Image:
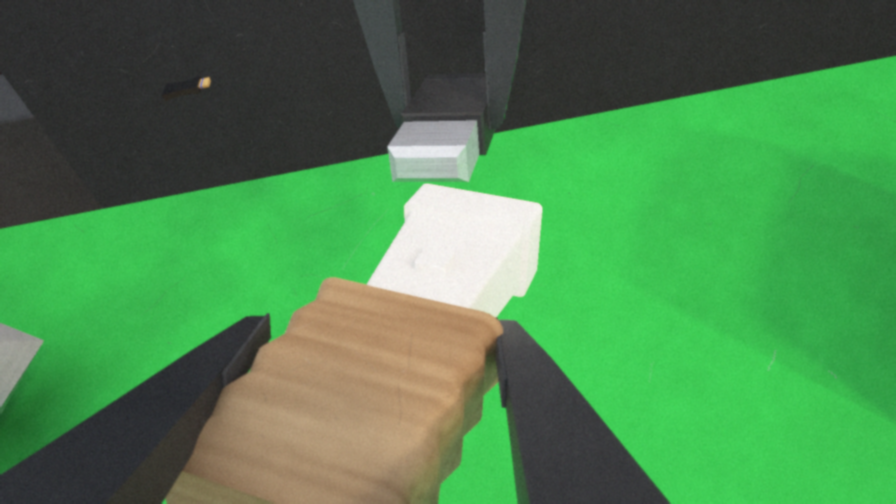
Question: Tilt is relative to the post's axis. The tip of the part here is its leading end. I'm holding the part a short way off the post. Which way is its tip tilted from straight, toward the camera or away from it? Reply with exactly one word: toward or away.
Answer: toward

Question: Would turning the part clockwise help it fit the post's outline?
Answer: No.

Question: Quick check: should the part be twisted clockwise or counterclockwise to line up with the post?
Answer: counterclockwise

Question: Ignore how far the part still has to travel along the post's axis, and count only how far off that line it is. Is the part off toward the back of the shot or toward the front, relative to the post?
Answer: Toward the back

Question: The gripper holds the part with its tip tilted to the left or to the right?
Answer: The tip is tilted to the right.

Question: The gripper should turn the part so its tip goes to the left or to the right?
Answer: So the tip goes to the left.

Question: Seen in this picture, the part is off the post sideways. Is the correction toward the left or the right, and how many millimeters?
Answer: Toward the left, 16.5 mm

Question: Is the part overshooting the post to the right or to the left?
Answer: right
